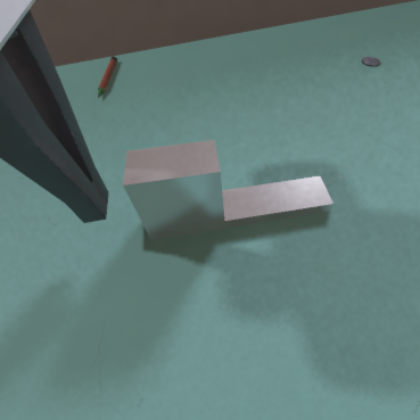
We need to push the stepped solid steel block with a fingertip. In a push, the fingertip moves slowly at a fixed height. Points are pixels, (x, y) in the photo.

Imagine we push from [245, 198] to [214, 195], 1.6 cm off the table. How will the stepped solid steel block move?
It slides along with almost no turn.
